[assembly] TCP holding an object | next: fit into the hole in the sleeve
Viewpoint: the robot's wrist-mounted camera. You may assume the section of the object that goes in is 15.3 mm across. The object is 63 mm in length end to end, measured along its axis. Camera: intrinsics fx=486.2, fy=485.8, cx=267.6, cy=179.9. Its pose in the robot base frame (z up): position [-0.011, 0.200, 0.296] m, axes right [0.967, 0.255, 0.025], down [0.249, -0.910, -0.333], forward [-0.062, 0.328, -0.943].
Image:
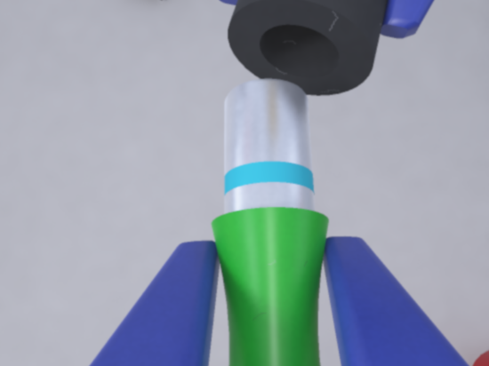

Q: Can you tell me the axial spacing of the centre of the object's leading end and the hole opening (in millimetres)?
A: 11.5
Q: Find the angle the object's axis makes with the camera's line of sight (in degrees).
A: 61
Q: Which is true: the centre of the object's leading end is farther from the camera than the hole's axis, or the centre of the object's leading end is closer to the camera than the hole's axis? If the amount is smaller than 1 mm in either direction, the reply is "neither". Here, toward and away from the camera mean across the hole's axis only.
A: neither
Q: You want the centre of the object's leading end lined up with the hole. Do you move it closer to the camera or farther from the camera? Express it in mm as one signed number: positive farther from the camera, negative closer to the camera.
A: -0.6
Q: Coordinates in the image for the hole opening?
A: (299, 53)
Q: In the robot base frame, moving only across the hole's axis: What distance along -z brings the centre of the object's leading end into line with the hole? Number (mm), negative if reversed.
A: -0.2
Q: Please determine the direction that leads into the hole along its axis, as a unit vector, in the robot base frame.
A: [0.00, 1.00, -0.03]
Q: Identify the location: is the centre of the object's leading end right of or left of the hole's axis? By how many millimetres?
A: 3.4 mm left
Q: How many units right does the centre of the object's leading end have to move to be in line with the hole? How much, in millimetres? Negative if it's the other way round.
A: 3.4
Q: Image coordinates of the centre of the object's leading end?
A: (266, 99)
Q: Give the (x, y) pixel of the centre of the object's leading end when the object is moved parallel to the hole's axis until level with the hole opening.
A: (281, 49)
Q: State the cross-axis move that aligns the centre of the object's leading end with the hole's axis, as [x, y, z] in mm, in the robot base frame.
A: [3.4, 0.0, 0.2]
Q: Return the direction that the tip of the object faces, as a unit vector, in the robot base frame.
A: [-0.28, 0.96, -0.01]
